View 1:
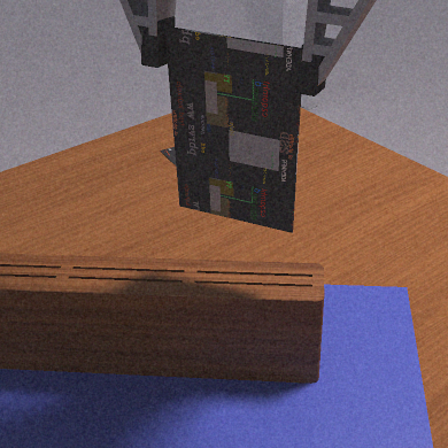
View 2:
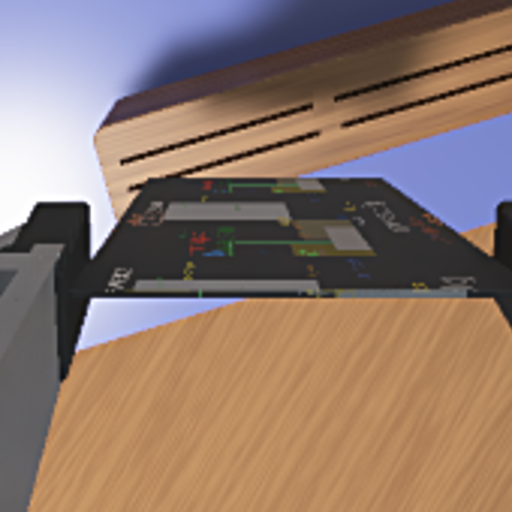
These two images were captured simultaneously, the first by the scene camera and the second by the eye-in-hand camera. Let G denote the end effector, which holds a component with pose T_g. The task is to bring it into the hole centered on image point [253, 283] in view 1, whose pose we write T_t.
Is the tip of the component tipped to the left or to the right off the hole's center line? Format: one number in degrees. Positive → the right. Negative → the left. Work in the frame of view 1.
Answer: -1
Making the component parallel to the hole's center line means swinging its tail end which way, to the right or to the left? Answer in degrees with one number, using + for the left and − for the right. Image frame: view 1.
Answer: 1
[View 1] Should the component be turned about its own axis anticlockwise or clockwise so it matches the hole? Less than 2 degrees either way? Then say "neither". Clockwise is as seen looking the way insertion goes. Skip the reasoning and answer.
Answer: Anticlockwise
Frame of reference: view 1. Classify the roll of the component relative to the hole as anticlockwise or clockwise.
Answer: Clockwise
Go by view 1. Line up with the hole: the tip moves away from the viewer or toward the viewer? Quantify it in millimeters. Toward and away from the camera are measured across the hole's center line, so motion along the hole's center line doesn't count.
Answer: Toward, 8 mm
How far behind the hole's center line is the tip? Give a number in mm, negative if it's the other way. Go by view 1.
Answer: 8
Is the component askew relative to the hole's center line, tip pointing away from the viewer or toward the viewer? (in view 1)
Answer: Away
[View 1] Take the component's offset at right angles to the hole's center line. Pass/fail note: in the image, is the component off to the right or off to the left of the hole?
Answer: Off to the left
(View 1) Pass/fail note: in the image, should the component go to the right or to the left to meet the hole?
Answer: To the right
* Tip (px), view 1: x=235, y=219
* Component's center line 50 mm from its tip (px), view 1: x=233, y=122
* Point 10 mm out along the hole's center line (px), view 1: x=252, y=266
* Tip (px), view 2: x=265, y=179
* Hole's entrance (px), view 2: x=217, y=134
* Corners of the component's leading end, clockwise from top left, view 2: x=154, y=177, x=376, y=177, x=376, y=181, x=154, y=181
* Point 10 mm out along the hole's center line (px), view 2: x=219, y=141
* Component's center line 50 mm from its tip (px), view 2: x=281, y=226
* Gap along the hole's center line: 31 mm
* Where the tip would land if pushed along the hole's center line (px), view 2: x=253, y=150
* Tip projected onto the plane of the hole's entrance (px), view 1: x=236, y=273
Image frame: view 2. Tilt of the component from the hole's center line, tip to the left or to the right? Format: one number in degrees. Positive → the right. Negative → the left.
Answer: 3
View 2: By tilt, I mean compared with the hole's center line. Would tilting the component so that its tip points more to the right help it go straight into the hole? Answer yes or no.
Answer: no
